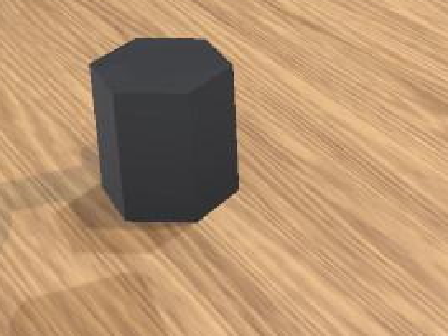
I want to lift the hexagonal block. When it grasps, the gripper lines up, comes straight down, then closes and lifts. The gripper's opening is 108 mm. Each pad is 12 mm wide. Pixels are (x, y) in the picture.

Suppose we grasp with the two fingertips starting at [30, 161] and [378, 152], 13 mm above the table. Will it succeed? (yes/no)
yes
